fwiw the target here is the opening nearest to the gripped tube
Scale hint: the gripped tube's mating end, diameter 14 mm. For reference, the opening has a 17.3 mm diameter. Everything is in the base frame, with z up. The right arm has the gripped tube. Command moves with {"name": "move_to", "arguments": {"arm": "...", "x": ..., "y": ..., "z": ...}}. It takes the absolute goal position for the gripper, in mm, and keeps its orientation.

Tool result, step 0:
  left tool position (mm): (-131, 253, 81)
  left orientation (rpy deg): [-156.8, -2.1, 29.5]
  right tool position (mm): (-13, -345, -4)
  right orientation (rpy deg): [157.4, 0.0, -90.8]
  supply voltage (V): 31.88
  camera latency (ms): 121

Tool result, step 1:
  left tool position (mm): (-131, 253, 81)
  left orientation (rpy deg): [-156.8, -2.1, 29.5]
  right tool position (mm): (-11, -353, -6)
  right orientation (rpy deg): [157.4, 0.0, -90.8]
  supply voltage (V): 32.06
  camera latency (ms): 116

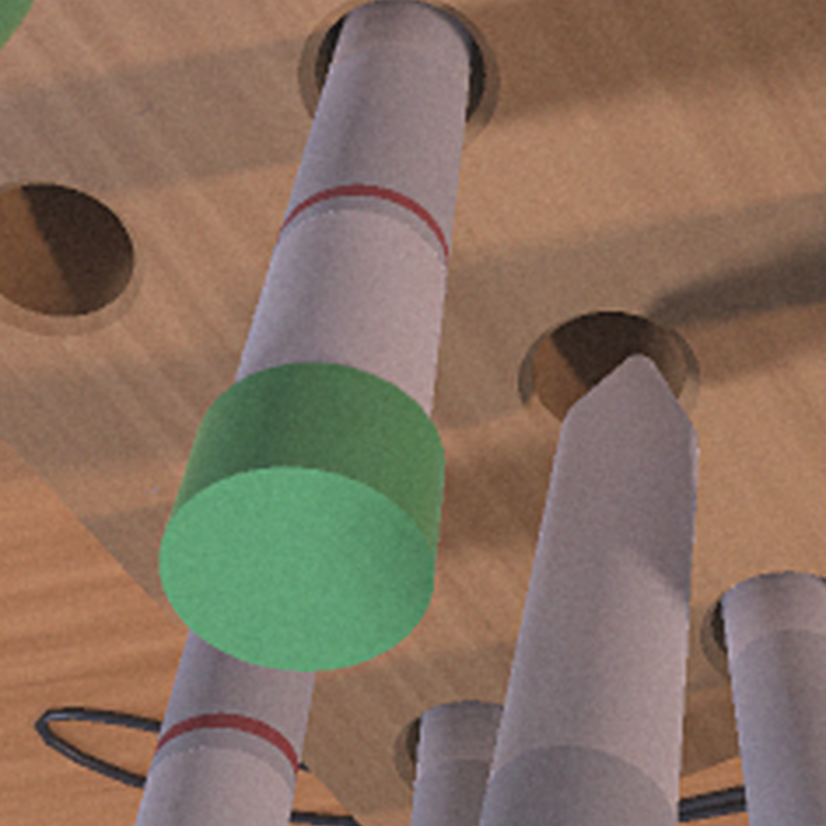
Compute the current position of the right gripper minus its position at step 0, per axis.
(2, -8, -2)

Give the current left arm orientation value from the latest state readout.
[-156.8, -2.1, 29.5]

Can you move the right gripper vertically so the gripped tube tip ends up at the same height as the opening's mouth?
{"name": "move_to", "arguments": {"arm": "right", "x": -11, "y": -353, "z": -8}}

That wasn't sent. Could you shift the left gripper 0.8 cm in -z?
{"name": "move_to", "arguments": {"arm": "left", "x": -131, "y": 253, "z": 73}}
